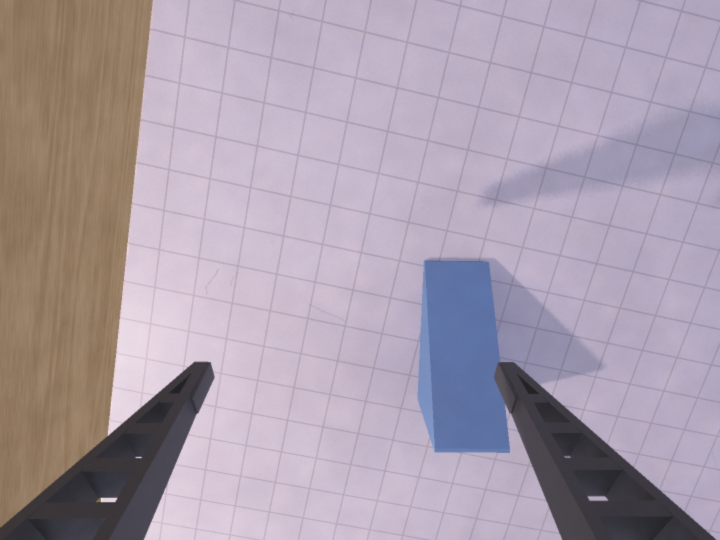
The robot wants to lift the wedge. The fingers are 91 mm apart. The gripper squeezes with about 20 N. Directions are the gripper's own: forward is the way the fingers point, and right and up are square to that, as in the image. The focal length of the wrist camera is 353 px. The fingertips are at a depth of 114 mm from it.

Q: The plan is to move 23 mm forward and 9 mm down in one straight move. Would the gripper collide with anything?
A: No.
